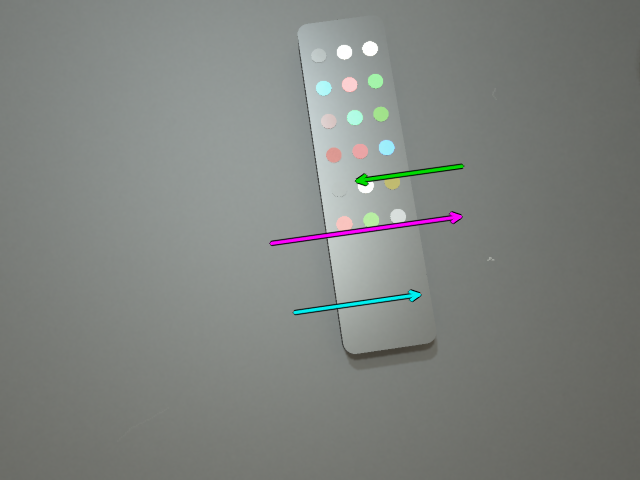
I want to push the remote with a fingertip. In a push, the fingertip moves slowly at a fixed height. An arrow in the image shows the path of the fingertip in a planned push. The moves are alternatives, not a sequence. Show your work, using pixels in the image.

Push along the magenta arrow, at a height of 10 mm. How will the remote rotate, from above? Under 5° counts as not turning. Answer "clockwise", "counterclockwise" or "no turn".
Center of mass: [363, 181]
Path: [271, 243] to [459, 216]
Looking along the push, its line passes 23 mm right of the center of mass.
Pushing on the right turns it counterclockwise.
Answer: counterclockwise

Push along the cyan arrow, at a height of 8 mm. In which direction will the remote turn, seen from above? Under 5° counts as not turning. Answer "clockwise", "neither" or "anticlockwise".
Center of mass: [363, 181]
Path: [295, 312] to [418, 294]
Looking along the push, its line passes 55 mm right of the center of mass.
Pushing on the right turns it counterclockwise.
Answer: anticlockwise
